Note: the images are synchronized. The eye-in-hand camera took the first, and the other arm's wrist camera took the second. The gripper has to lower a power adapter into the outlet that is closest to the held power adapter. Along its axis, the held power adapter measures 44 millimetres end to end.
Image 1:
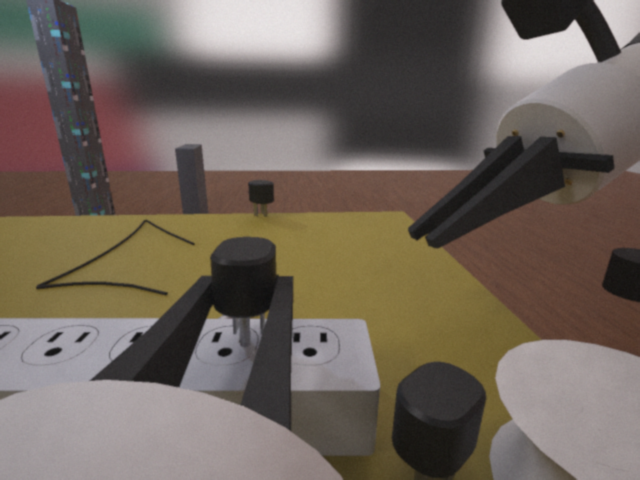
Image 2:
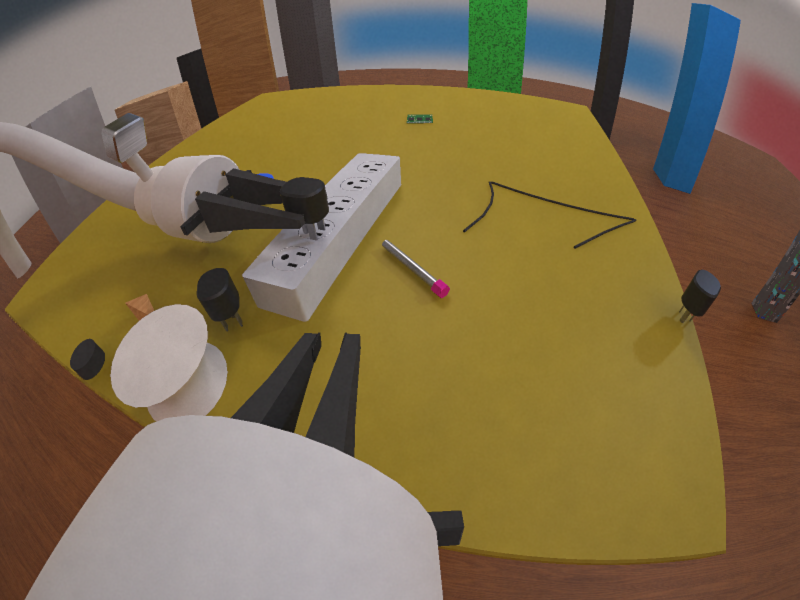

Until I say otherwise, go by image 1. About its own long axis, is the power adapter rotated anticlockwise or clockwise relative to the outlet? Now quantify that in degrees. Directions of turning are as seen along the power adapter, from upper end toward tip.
0 deg

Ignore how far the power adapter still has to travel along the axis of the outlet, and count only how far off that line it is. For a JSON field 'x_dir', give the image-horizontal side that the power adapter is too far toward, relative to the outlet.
right

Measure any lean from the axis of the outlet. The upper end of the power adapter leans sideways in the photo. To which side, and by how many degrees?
Right, 2°

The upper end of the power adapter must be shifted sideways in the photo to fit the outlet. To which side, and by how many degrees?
Left, 2°

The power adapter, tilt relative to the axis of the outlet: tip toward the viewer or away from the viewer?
Toward

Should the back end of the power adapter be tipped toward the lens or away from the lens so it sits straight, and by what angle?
Toward the lens, 2°

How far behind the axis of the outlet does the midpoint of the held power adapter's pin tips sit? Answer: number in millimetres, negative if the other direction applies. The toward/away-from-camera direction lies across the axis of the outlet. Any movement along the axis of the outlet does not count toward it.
0.3
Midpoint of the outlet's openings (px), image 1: (227, 343)
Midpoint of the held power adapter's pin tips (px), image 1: (247, 337)
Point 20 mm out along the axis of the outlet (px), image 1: (224, 305)
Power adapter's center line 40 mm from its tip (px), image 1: (244, 256)
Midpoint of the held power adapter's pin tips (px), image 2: (312, 233)
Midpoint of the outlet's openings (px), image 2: (315, 228)
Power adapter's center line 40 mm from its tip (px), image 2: (302, 190)
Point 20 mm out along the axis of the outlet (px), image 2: (310, 208)
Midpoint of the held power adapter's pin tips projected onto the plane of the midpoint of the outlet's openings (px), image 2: (313, 235)
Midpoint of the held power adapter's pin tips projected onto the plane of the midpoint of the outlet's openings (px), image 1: (247, 340)

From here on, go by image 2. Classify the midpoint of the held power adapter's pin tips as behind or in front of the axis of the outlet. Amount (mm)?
In front, 8.3 mm

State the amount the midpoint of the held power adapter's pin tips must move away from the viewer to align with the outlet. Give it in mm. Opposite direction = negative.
8.3
